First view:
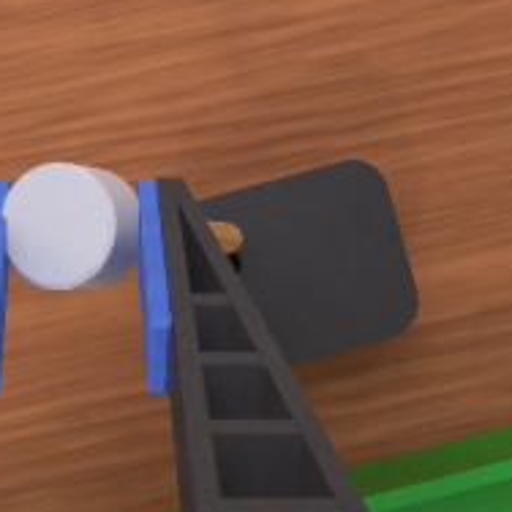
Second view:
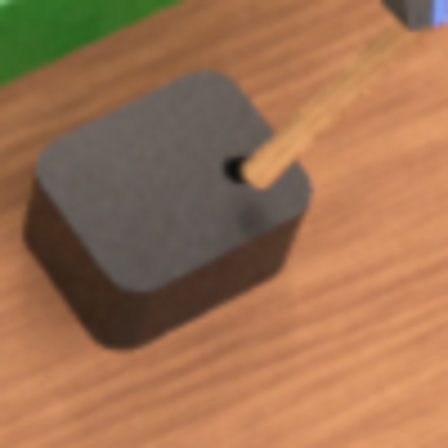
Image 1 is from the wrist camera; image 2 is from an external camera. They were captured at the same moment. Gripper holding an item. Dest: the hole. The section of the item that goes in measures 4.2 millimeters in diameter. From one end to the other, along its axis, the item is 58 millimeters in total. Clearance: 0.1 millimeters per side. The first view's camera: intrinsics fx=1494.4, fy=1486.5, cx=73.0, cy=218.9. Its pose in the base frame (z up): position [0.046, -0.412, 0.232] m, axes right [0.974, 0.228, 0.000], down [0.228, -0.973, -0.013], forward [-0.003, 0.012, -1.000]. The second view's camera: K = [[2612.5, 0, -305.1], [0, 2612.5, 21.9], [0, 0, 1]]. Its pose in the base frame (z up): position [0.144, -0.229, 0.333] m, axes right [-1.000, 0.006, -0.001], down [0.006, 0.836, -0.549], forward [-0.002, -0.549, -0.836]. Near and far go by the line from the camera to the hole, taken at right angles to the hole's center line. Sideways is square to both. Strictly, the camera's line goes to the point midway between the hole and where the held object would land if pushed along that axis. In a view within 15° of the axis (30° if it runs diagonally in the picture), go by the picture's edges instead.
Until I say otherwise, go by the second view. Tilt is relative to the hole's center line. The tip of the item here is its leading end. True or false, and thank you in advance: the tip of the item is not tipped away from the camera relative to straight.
True
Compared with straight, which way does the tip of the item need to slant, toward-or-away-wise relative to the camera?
Away from the camera
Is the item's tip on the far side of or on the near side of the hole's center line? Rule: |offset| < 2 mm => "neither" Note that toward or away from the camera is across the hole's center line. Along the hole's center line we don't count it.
near side
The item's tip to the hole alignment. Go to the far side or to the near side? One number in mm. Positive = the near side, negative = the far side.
-3.0
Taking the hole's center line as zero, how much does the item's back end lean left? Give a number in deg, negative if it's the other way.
-19.8
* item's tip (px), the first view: [227, 237]
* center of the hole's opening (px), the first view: [224, 264]
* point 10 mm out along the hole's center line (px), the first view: [232, 265]
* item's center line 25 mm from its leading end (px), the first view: [165, 233]
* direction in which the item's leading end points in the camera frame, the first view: [0.40, 0.03, 0.91]
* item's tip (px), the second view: [256, 174]
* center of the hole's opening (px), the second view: [239, 168]
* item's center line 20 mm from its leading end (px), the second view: [340, 94]
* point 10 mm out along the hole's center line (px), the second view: [252, 131]
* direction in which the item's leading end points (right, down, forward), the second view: [-0.40, 0.56, 0.72]
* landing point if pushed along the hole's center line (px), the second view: [250, 191]
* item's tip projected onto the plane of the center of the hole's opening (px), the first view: [224, 237]
